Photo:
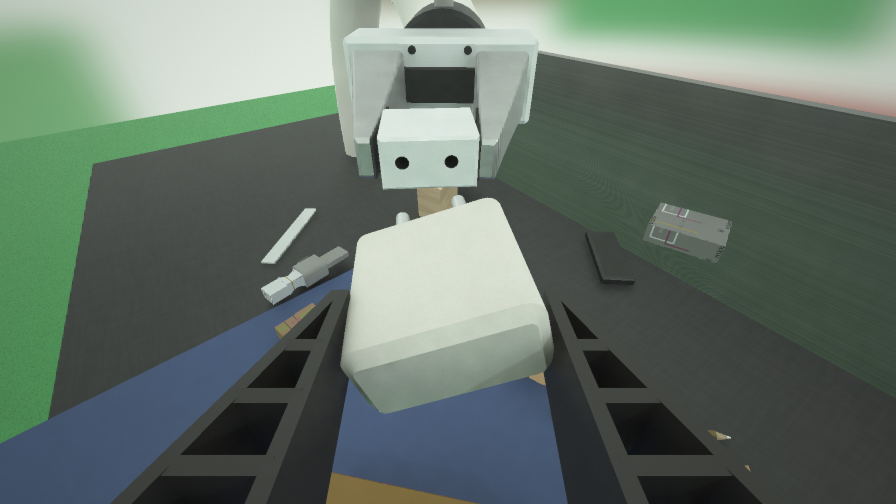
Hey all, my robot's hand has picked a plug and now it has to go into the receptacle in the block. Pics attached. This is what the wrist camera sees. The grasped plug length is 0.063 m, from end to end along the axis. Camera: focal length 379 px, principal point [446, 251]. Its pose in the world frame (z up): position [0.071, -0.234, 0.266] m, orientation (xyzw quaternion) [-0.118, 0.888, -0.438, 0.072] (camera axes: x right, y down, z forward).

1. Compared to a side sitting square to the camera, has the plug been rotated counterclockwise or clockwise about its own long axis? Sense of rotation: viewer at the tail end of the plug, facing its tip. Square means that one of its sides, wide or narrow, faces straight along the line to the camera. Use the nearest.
Counterclockwise

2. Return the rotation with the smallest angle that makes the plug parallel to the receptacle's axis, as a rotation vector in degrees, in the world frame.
[-1, 0, -3]

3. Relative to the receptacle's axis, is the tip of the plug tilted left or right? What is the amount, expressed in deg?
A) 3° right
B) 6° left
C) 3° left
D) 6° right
C

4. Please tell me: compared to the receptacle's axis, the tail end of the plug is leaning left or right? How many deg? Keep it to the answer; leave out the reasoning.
3° right

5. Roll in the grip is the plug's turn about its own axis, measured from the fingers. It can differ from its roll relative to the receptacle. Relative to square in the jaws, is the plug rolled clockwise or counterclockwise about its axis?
Counterclockwise

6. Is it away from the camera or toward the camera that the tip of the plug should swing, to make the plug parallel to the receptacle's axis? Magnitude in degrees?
1° toward

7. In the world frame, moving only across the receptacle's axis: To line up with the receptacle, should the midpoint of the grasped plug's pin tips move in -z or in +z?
+z

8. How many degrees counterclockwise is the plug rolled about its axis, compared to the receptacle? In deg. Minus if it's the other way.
16

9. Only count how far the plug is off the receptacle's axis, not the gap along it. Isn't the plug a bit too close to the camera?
No

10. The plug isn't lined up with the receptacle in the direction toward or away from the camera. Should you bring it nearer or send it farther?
Nearer

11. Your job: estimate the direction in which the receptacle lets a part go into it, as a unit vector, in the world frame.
[0.33, -0.94, 0.01]

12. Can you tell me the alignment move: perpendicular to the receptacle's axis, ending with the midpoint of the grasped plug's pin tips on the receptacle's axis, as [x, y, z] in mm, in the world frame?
[0.2, 0.1, 2.7]

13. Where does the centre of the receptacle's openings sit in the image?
[426, 162]

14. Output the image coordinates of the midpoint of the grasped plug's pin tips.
[430, 208]

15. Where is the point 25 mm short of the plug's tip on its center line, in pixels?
[436, 254]

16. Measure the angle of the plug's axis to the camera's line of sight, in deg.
31

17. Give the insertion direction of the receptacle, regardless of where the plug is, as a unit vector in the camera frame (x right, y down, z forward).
[-0.06, -0.61, 0.79]

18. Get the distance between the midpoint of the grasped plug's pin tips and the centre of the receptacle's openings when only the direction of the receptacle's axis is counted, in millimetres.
30

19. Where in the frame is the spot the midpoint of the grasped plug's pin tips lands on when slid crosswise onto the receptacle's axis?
[428, 201]

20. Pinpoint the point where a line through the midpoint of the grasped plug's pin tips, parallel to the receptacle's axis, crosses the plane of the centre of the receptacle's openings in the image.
[427, 168]

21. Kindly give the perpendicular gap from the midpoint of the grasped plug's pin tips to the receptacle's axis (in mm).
3
